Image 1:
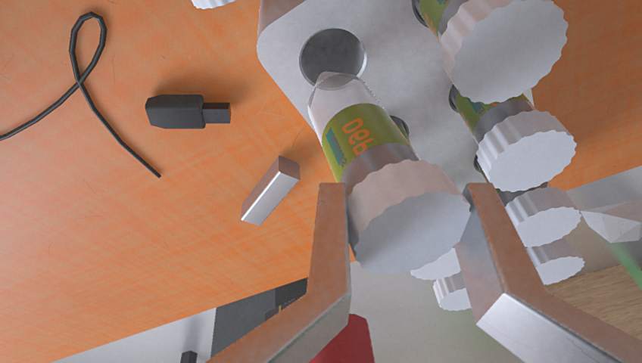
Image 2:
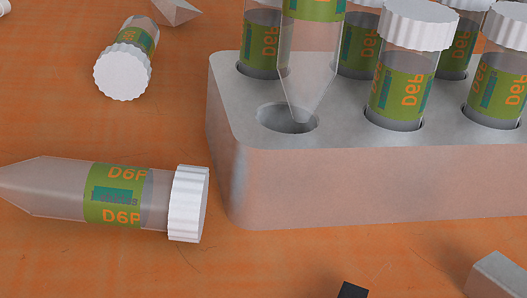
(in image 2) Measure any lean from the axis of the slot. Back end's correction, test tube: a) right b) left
a
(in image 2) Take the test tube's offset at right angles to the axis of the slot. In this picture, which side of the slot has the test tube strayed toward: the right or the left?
It has strayed toward the right.
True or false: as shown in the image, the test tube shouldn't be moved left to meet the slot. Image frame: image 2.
False
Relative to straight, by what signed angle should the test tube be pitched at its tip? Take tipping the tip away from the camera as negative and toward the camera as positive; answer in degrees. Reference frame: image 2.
-10°
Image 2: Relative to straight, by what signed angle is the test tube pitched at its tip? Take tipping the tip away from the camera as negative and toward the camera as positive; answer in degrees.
+10°
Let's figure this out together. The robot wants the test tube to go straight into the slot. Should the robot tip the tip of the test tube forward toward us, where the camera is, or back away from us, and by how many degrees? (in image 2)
Back away from us, 10 degrees.
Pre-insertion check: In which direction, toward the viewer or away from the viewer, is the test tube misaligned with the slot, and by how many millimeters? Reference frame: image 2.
Toward the viewer, 4 mm
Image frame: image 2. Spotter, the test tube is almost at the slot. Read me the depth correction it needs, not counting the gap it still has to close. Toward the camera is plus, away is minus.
-4 mm
